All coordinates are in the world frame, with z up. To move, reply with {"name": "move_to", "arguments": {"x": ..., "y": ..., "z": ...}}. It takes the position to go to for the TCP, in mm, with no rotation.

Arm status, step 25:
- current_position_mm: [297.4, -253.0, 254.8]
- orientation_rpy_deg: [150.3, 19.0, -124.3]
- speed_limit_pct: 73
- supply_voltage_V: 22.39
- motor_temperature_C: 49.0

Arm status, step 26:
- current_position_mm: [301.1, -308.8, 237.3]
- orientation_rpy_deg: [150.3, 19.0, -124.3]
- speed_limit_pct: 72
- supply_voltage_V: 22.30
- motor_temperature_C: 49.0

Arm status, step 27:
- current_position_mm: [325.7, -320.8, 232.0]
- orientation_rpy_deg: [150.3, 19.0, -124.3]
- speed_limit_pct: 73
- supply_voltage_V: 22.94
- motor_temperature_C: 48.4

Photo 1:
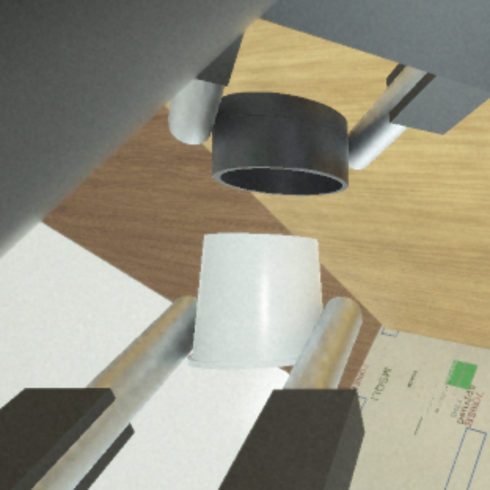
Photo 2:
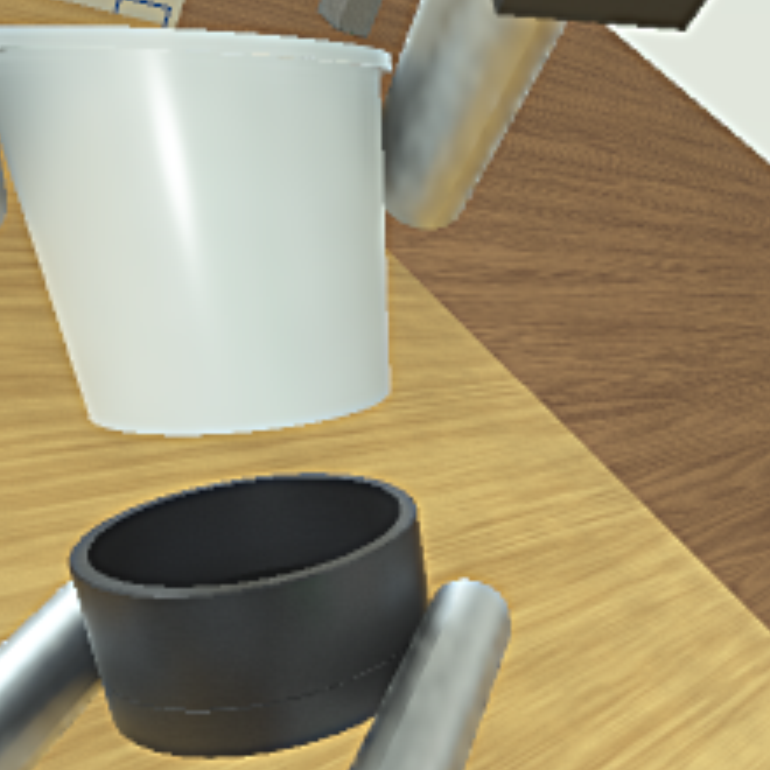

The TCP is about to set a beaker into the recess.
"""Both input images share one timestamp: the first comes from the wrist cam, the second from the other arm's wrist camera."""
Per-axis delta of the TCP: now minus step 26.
[24.6, -12.0, -5.3]
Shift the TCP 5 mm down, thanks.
{"name": "move_to", "arguments": {"x": 325.7, "y": -320.8, "z": 227.0}}
